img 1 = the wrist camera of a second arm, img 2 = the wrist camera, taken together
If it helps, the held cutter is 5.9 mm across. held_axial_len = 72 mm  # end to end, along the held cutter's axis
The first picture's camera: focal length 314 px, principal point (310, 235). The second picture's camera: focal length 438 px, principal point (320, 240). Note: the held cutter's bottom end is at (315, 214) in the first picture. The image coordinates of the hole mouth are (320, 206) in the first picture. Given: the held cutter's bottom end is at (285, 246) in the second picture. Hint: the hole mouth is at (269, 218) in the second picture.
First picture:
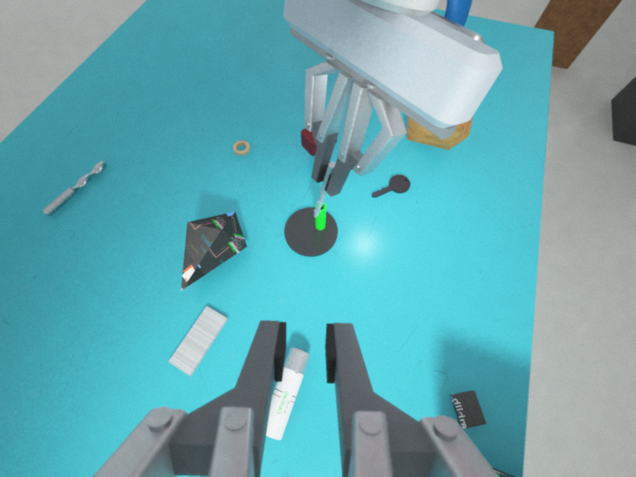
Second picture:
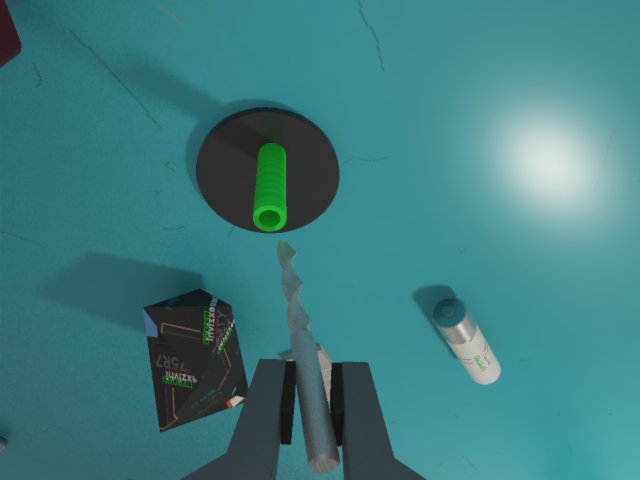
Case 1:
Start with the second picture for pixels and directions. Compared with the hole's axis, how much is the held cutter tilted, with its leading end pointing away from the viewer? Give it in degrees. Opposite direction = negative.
8

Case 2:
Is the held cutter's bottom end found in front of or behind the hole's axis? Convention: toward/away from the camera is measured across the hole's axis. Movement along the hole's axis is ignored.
behind

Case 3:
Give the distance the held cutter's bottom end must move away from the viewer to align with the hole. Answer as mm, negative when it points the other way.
-9.6

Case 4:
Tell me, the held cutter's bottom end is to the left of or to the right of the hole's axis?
right

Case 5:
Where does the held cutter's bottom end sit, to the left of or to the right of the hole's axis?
right

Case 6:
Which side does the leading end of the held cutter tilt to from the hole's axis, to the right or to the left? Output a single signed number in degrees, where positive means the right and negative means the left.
-5
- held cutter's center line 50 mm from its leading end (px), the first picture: (326, 182)
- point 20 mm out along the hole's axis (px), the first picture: (321, 194)
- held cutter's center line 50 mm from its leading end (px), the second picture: (307, 370)
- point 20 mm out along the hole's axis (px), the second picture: (267, 264)
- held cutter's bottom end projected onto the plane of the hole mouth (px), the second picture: (285, 242)
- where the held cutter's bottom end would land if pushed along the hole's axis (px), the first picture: (315, 215)
